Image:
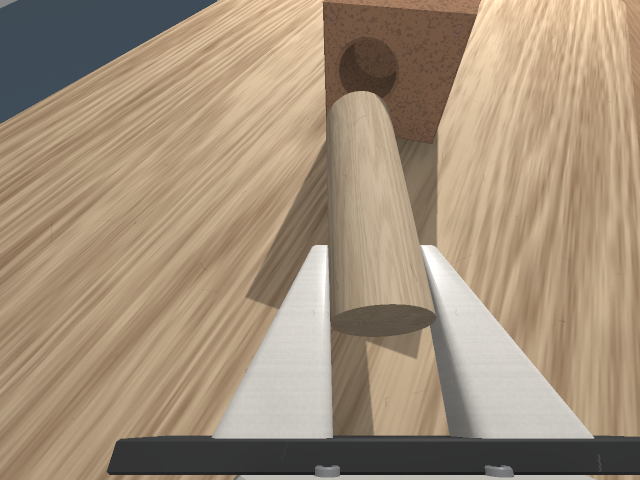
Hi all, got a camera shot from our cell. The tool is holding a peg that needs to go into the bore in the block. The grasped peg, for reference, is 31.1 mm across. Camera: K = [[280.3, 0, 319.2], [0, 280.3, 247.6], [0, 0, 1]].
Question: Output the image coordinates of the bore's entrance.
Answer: [365, 75]
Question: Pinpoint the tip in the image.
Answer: [357, 122]
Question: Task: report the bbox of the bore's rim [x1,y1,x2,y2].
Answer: [338, 41, 395, 104]
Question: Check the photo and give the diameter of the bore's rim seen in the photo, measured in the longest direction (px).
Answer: 63
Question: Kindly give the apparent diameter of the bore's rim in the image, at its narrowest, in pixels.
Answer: 57
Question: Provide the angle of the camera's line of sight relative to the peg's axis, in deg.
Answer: 34
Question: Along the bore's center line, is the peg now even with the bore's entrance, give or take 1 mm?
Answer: No
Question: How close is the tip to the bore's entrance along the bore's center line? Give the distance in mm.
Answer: 34.7 mm
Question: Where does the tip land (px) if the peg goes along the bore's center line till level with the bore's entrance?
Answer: [375, 86]
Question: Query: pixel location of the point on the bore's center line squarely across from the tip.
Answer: [345, 111]
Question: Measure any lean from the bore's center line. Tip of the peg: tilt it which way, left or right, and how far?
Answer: 19° to the right
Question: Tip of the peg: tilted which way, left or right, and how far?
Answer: 19° to the left
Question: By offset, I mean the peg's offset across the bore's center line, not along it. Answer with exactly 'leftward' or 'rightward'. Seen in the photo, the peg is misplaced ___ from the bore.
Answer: rightward
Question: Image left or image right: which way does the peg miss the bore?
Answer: Image right
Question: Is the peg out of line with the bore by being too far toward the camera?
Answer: No
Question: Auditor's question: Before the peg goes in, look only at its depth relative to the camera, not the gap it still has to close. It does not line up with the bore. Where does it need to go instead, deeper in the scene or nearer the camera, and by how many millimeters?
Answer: Nearer the camera, 2.1 mm
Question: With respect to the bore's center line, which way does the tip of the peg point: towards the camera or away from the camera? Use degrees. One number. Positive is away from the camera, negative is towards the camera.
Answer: 8
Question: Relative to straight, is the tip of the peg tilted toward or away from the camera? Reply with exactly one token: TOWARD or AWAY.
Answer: AWAY
